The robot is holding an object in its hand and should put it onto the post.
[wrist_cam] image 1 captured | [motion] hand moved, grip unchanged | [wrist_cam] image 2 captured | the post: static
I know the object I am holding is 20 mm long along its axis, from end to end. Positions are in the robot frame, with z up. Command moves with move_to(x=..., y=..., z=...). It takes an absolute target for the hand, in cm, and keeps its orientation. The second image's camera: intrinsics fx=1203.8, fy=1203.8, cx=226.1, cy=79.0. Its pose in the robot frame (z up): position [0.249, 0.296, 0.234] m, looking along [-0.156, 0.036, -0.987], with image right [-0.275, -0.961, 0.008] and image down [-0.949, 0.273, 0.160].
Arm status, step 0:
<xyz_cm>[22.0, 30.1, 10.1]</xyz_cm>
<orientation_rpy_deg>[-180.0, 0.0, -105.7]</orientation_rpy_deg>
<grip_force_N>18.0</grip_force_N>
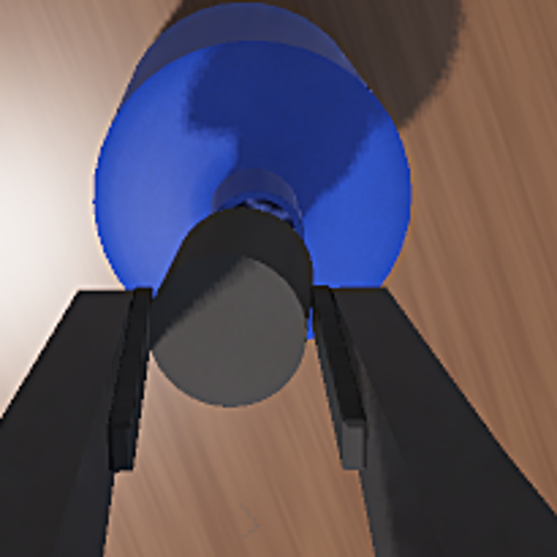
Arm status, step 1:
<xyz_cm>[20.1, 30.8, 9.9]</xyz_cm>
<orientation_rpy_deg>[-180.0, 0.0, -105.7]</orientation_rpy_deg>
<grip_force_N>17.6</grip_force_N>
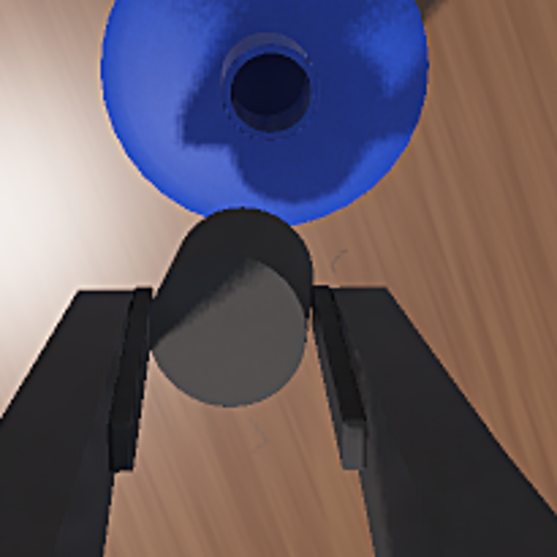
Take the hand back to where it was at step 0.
move_to(x=22.0, y=30.1, z=10.1)
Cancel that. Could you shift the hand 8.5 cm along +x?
move_to(x=28.6, y=30.8, z=9.9)
